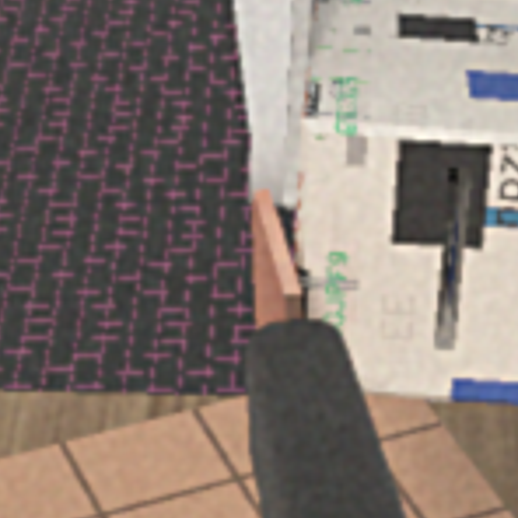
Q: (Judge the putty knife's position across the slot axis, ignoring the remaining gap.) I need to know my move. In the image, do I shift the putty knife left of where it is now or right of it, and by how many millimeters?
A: Right of it, 21.4 mm
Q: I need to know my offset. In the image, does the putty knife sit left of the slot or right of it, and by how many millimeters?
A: Left of it, 21.4 mm
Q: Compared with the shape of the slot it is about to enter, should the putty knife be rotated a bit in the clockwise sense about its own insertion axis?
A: Yes
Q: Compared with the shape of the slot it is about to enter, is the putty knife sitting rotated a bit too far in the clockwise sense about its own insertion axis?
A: No
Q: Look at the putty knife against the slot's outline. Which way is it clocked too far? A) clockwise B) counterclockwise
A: B
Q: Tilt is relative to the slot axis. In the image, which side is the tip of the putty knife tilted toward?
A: Left
